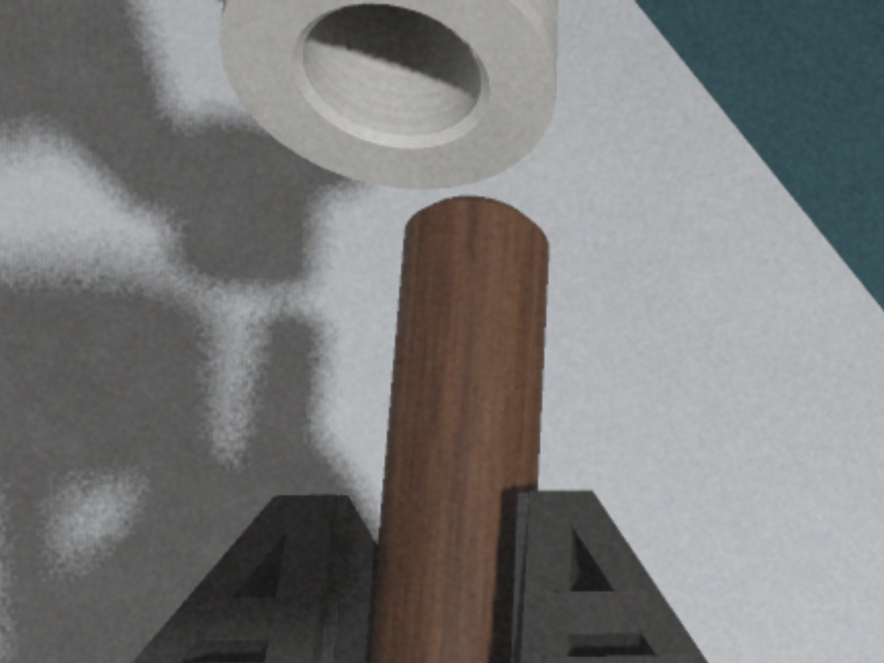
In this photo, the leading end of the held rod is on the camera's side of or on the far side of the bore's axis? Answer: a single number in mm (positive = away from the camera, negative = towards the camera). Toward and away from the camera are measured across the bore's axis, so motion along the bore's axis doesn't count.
9.9

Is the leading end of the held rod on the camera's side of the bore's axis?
No

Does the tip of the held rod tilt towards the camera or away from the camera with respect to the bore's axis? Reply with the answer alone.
Towards

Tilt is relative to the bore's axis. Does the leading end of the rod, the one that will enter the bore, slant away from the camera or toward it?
toward

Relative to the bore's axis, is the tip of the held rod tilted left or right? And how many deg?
0.8 degrees right

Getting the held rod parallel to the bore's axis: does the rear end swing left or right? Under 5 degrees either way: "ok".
ok
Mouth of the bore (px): (392, 81)
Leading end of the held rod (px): (478, 228)
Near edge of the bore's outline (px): (393, 12)
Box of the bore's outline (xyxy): [302, 11, 480, 142]
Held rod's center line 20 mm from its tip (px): (464, 436)
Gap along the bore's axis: 5.7 mm
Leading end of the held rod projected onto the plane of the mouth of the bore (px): (480, 175)
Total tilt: 4.1 degrees
